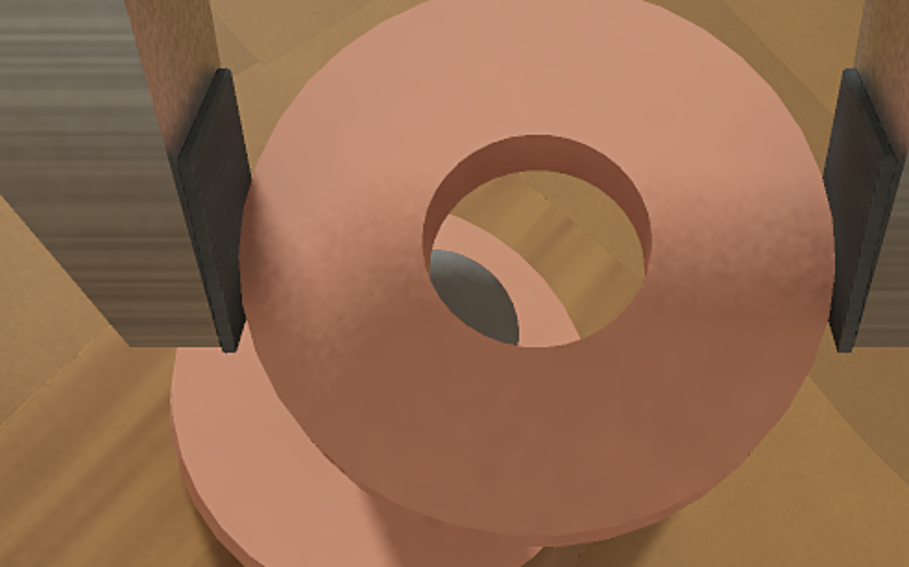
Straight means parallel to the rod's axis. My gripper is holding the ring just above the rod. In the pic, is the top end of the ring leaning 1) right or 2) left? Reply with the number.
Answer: 2
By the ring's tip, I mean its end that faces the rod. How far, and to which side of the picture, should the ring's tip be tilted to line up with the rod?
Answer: 18.0° to the left
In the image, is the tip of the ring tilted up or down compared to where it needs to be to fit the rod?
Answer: up
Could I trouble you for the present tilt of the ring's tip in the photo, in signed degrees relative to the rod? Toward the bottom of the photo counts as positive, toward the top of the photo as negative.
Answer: -3.3°
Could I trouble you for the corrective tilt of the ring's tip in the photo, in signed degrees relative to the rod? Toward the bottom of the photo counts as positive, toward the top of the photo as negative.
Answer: +3.3°
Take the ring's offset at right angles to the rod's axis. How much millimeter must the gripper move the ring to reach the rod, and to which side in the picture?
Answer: 6 mm to the left
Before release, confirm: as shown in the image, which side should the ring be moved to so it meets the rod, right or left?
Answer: Left
